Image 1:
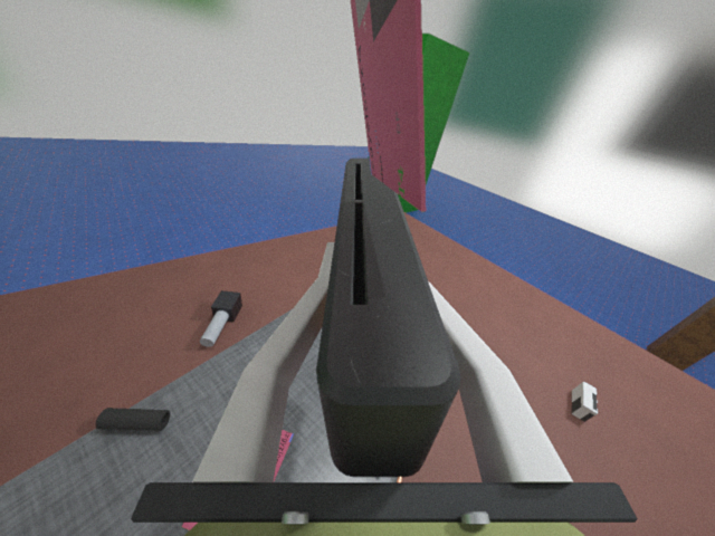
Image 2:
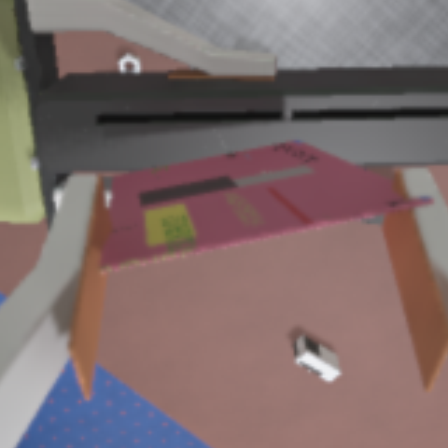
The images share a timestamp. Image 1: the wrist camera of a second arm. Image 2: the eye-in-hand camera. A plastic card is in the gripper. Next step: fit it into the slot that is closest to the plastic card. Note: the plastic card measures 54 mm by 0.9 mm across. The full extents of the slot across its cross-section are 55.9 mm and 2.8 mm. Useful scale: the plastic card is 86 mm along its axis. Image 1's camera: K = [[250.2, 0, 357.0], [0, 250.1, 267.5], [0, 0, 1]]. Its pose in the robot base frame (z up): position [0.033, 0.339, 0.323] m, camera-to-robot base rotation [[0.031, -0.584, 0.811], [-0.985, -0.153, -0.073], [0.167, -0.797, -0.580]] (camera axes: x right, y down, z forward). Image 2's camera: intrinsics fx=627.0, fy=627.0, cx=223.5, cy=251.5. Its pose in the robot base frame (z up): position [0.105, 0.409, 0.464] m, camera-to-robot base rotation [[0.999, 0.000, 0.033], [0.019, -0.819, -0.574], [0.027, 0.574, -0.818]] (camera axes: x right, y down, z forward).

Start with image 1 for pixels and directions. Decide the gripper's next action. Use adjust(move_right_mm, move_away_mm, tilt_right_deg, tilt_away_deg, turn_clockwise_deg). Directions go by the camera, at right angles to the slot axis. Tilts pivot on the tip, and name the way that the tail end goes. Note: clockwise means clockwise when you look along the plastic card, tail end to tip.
adjust(-8.5, -5.8, 9, -7, 8)
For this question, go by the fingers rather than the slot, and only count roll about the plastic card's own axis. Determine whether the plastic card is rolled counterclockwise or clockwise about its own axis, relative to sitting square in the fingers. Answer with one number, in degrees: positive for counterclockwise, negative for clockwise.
9
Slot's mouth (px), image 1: (358, 237)
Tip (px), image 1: (389, 187)
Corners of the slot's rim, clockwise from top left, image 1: (354, 202), (362, 202), (365, 303), (352, 303)
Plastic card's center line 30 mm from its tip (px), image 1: (377, 54)
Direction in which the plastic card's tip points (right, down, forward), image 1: [0.15, 0.86, 0.48]
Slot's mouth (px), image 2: (189, 117)
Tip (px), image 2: (207, 159)
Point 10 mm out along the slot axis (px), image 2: (188, 125)
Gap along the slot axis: 13.7 mm
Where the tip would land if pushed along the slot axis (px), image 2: (207, 145)
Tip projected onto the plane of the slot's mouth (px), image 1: (386, 229)
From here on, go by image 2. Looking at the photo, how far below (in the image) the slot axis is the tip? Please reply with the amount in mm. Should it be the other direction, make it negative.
8.8
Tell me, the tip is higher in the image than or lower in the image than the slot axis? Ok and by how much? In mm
Lower, 8.8 mm
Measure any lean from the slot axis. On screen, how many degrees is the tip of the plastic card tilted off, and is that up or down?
9°, down
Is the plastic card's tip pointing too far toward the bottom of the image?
Yes
